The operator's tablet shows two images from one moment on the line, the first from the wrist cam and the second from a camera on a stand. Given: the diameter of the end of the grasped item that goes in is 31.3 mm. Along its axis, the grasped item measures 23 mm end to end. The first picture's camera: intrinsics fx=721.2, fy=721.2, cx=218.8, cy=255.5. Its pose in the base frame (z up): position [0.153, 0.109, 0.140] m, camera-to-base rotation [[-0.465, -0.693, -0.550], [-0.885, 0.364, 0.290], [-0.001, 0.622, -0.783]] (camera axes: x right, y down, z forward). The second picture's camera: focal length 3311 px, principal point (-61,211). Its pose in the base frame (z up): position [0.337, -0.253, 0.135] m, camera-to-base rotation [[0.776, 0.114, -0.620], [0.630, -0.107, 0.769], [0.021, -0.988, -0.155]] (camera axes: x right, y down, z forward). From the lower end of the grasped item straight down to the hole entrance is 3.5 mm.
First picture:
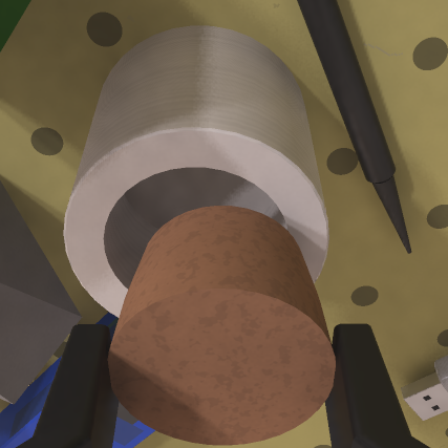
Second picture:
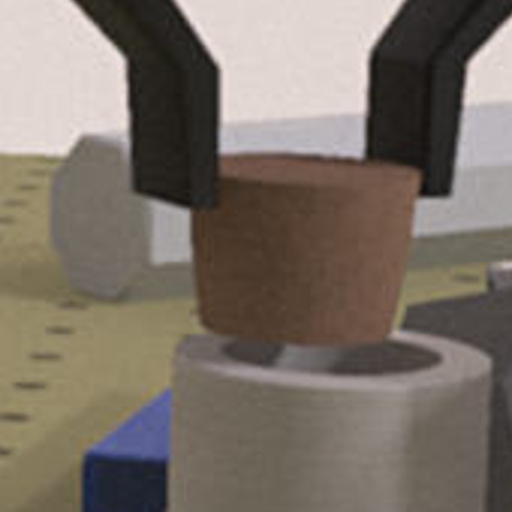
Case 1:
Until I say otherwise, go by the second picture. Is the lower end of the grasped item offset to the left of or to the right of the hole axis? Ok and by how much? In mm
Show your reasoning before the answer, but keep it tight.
Leading end at (295,327), hole at (331,353)
Gap along the axis ≈ 3.5 mm
Pushed straight in, it lands at (294,351)
Its miss has a component of 37.2 px to the left
Scale that way ≈ 6.99 px/mm
Offset = 37.2 / 6.99 = 5.3 mm
Answer: 5.3 mm left
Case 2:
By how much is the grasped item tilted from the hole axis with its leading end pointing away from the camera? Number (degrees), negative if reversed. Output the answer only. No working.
0
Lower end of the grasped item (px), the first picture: (222,272)
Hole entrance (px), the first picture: (196,246)
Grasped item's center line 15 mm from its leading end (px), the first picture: (221,334)
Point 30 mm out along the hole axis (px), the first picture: (191,378)
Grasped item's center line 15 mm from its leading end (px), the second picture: (300,224)
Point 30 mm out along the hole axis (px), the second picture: (339,147)
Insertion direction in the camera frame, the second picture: [-0.02, 0.99, 0.15]
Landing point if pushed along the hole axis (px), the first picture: (222,259)
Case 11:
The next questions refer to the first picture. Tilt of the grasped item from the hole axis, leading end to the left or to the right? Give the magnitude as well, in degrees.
1° right
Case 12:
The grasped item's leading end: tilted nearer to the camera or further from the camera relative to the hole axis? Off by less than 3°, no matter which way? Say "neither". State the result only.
neither
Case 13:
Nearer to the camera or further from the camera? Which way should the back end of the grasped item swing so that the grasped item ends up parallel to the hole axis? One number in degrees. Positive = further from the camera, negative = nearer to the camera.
0
